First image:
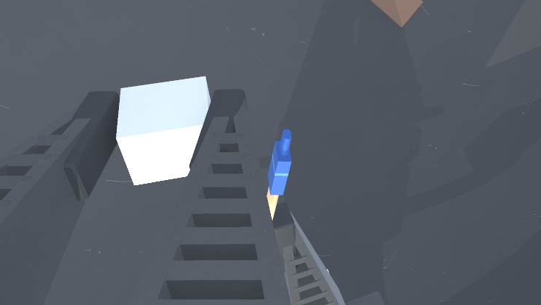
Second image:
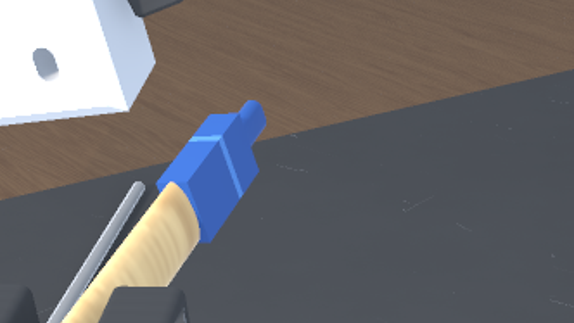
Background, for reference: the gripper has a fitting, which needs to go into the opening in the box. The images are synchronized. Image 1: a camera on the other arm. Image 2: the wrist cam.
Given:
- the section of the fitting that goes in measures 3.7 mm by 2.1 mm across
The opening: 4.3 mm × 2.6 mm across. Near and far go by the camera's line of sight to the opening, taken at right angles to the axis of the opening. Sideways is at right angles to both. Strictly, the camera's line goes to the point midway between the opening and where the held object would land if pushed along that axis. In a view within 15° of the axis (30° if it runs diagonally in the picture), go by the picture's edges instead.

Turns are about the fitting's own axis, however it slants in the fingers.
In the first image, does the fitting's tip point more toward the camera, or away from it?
Toward

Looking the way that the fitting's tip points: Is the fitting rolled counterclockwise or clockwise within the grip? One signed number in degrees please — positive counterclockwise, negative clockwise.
11
